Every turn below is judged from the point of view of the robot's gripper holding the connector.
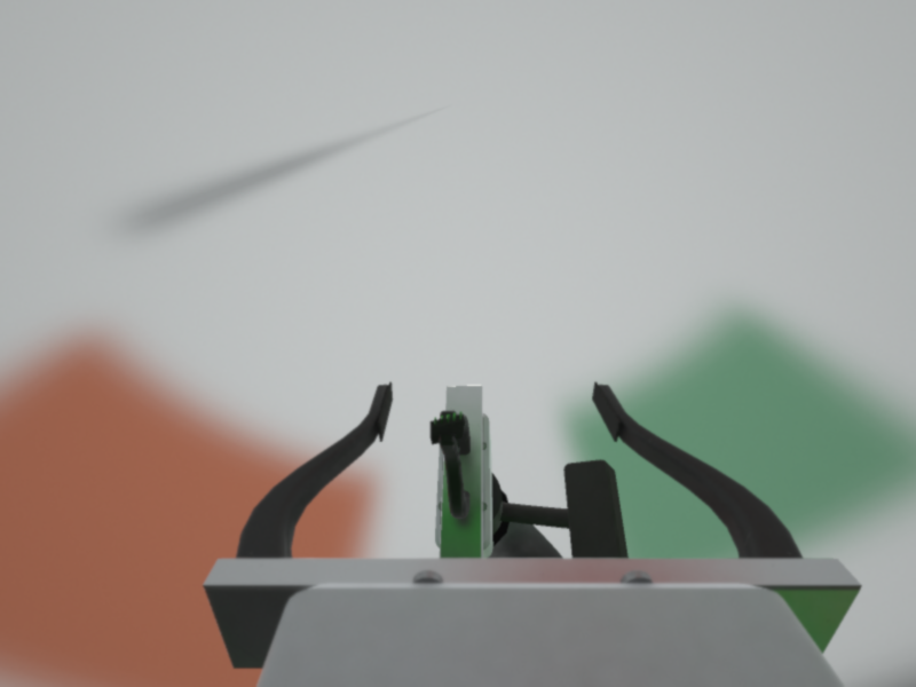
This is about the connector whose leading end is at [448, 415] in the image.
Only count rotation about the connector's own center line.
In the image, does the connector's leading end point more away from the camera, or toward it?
Toward

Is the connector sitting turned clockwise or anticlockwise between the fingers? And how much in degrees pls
Clockwise, 16°

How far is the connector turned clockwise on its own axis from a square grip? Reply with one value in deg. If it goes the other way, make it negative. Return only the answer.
16
